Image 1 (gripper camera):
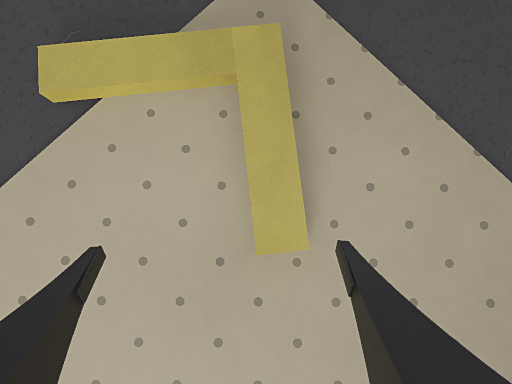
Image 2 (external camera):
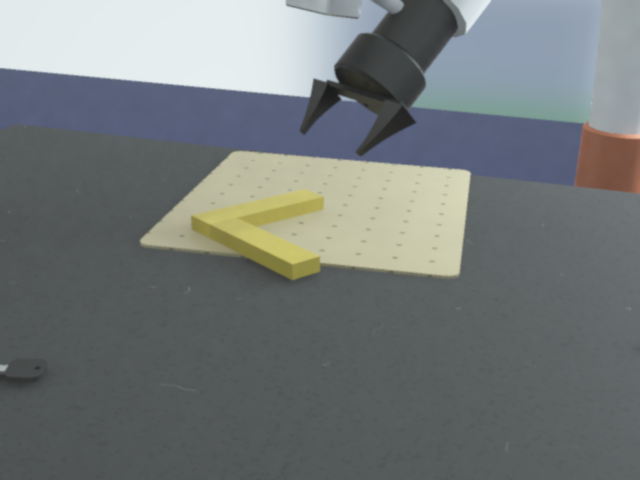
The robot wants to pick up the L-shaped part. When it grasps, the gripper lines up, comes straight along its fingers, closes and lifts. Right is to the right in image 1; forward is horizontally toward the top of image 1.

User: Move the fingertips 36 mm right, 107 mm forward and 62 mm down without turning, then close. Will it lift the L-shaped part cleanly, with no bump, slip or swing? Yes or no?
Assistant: No
